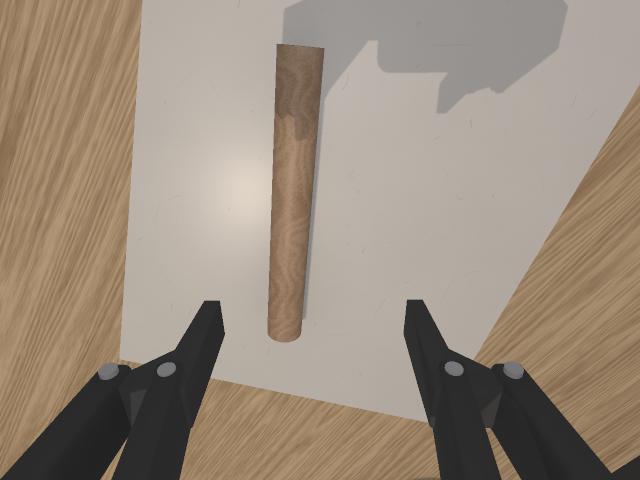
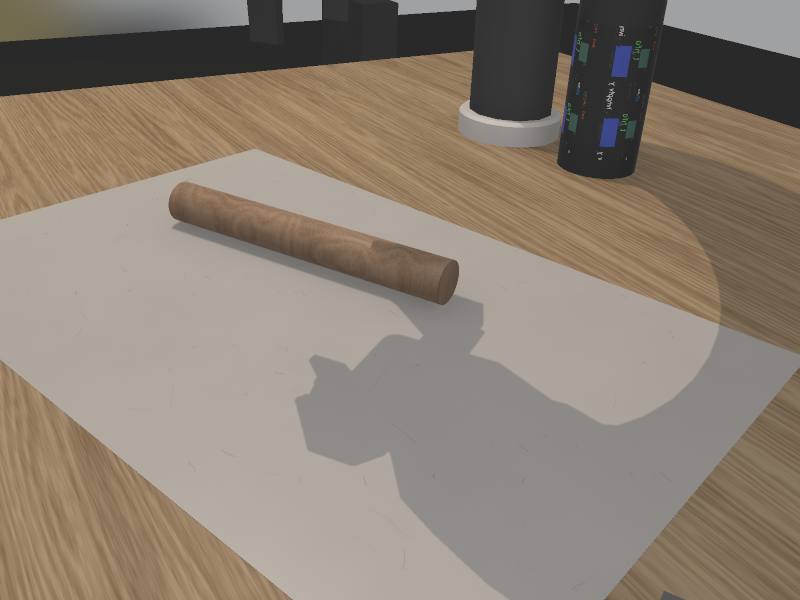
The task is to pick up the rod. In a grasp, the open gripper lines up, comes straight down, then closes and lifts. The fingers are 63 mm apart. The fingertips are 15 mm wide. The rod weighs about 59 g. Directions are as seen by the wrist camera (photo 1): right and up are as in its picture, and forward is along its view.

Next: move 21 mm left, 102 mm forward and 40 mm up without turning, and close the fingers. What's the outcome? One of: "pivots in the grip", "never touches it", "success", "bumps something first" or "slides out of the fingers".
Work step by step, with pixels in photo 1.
Open fingertips: [230, 218] and [334, 217]
Their height above the table: 28 mm
Way in: clear.
Between the pads: nothing. They close 2 mm short of it.
Answer: never touches it
